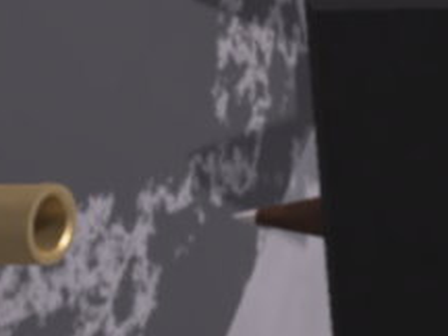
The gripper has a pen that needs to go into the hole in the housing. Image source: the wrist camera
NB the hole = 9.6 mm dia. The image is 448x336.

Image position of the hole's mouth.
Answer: (53, 224)
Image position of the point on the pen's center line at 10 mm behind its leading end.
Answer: (293, 216)
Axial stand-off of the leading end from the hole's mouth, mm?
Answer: 31.4 mm
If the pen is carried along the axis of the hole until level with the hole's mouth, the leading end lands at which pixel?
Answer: (51, 218)
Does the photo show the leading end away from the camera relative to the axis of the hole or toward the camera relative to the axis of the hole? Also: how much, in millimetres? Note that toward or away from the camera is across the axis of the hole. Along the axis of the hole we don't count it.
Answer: 0.8 mm toward
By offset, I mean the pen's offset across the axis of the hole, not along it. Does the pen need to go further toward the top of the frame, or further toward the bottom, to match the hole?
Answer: Further toward the bottom
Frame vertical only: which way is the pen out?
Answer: Toward the top
